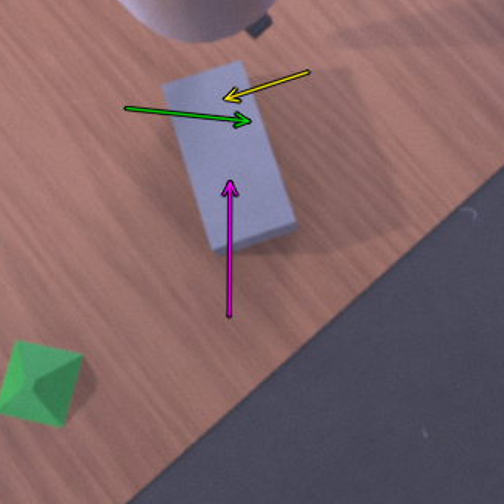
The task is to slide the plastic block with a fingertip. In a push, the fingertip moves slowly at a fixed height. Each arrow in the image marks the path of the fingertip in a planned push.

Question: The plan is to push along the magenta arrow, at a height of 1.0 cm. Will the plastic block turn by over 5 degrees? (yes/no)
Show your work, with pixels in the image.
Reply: The push goes from (229, 316) to (230, 182).
In the image, it goes mostly up.
The center of mass is at (230, 157).
The push's line passes through the center of mass.
Pushing up, through the center of mass, slides it with almost no turn.
Answer: no
